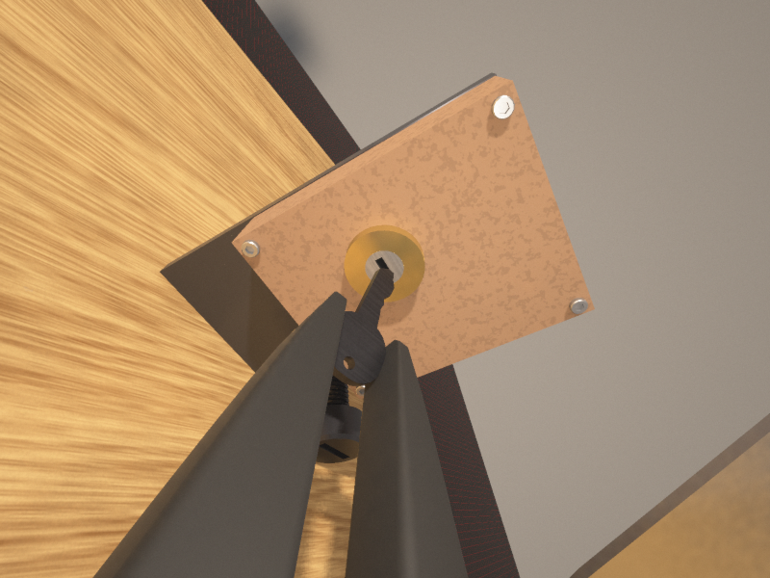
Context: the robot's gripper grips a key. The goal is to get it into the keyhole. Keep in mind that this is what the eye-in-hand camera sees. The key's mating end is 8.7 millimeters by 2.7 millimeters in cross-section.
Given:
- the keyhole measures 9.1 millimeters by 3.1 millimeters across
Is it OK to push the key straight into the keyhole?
Not yet. Tilt the key's rear end 15° right and 15° toward the camera, pivoting on its tip. Turn it 17° clockwise, as seen from its rear end. Move the key 1.8 mm left and 2.3 mm away from the camera. Then slide it straight in.
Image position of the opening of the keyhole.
(384, 268)
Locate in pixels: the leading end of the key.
(389, 272)
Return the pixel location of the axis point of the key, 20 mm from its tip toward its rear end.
(370, 311)
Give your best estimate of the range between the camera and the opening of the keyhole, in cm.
15.1 cm
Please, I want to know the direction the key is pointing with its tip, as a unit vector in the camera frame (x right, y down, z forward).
[0.31, -0.67, 0.67]
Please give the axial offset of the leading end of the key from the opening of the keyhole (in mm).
7.4
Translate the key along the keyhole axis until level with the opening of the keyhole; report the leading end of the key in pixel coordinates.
(389, 263)
